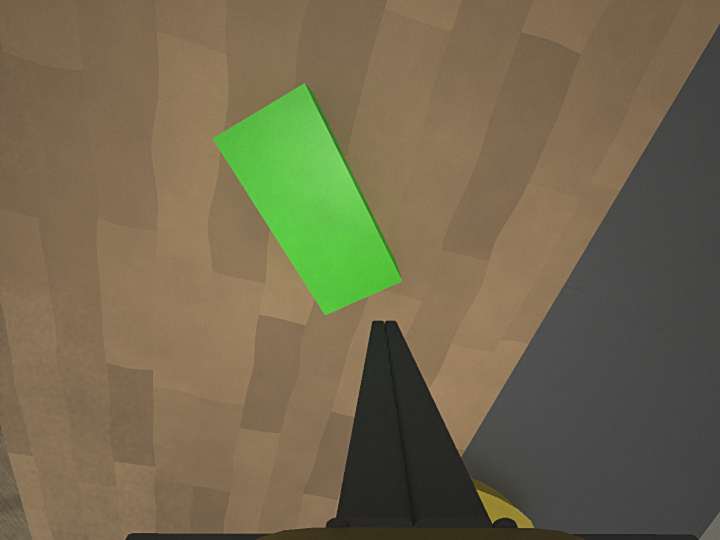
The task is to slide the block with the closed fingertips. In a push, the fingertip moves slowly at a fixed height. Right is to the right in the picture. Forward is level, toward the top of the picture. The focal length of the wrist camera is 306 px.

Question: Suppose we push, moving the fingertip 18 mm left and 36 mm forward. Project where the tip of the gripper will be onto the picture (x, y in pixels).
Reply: (347, 263)

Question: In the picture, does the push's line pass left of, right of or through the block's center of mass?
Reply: Through it

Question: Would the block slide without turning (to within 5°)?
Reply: Yes

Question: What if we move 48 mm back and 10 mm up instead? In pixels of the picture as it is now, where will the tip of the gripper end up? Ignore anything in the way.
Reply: (382, 413)

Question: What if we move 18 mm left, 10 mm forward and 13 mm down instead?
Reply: (349, 298)

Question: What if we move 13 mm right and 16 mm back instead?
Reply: (407, 353)

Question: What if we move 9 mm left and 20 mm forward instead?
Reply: (367, 294)

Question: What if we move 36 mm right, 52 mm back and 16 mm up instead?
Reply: (450, 428)
